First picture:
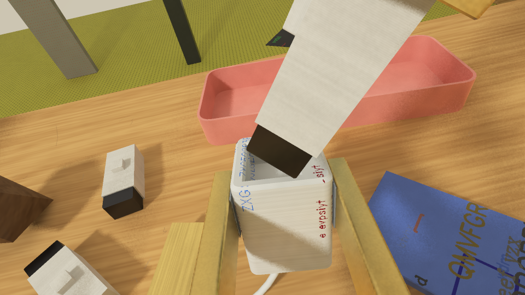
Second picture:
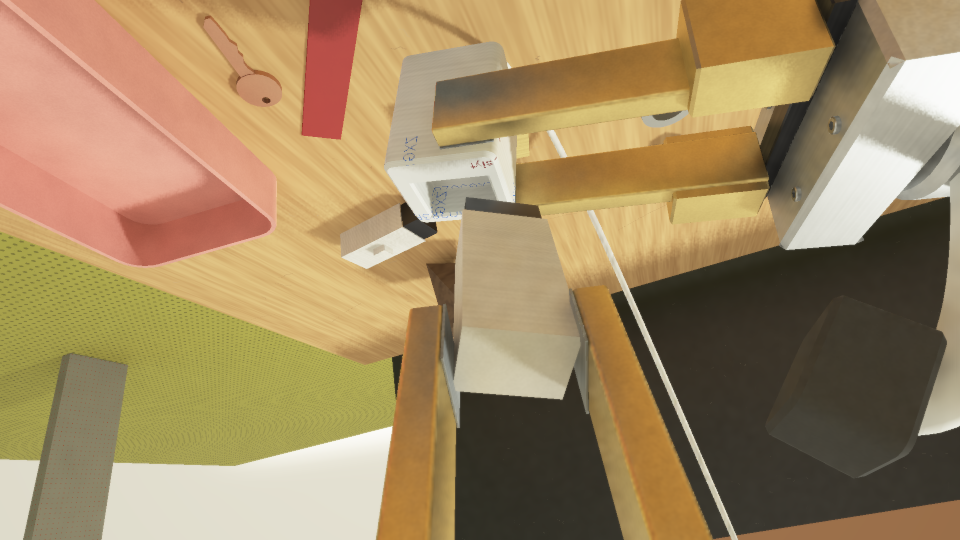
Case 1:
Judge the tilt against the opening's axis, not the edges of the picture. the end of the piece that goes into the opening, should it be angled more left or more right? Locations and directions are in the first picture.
right

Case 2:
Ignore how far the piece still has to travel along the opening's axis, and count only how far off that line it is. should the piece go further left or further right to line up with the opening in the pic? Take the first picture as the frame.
further left

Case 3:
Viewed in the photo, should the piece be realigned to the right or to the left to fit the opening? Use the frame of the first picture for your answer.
Left

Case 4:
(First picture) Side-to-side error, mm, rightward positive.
5 mm

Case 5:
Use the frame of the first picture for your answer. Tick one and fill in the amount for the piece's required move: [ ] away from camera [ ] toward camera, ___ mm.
Away from camera, 17 mm

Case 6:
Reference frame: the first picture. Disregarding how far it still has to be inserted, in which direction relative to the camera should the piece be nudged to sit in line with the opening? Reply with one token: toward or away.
away

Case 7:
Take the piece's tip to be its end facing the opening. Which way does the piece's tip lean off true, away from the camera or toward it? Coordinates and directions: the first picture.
Away

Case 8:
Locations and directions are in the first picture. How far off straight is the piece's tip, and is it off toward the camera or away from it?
14°, away from the camera

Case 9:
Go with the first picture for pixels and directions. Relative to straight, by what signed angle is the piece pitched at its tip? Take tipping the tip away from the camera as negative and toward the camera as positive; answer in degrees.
-14°

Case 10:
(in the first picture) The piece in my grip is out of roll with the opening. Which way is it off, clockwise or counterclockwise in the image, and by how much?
Clockwise, by 22°.

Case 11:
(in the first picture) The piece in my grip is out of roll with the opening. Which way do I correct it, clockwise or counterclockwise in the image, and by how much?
Counterclockwise, by 22°.

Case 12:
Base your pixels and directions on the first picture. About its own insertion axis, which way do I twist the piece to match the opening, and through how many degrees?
Counterclockwise, through 22 degrees.

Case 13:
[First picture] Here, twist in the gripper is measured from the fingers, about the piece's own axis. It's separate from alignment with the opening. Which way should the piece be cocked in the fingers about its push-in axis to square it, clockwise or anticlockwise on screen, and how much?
anticlockwise, 16°

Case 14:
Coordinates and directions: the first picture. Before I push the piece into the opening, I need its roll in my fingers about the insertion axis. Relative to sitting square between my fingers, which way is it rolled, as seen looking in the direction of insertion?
Clockwise

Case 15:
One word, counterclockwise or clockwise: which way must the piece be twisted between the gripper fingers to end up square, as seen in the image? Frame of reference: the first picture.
counterclockwise
